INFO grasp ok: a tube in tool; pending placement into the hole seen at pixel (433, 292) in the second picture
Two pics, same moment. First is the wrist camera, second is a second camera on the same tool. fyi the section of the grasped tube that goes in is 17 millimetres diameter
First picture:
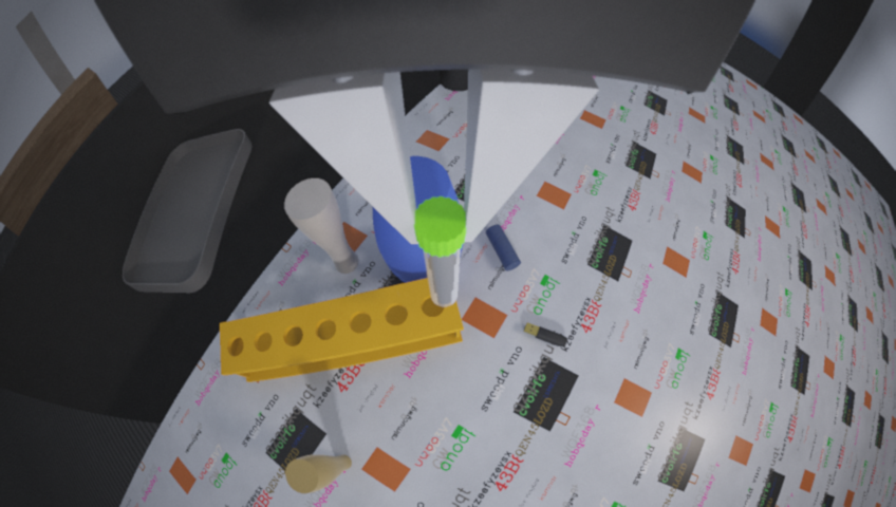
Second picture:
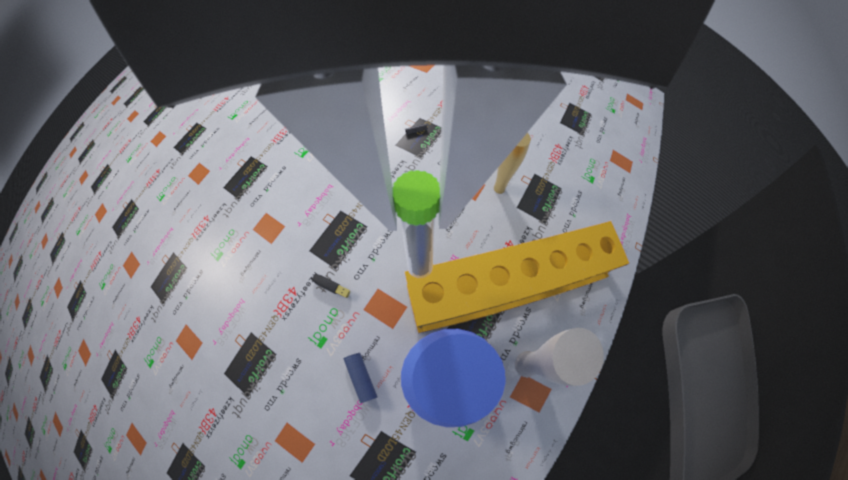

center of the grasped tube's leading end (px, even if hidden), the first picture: [444, 294]
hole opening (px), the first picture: [432, 305]
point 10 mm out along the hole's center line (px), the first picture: [431, 301]
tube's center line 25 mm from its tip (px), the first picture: [443, 280]
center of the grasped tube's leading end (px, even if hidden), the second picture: [420, 266]
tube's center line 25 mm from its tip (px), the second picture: [419, 252]
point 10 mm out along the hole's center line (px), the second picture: [433, 289]
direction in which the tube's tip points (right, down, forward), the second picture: [0.01, 0.43, 0.90]
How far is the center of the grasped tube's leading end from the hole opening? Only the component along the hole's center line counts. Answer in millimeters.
Can't tell exactly from this far: about 26 to 53 mm. A closer look would help.
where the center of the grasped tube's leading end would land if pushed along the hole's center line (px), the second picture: [420, 284]
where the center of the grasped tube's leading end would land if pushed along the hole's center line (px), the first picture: [446, 314]
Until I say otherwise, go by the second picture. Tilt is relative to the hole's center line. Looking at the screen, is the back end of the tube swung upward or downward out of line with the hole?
upward
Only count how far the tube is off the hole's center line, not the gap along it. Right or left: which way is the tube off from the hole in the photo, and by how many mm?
Left, 10.1 mm
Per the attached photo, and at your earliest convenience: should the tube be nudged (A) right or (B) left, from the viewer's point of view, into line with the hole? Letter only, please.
A
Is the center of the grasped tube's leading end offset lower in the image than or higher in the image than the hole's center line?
higher
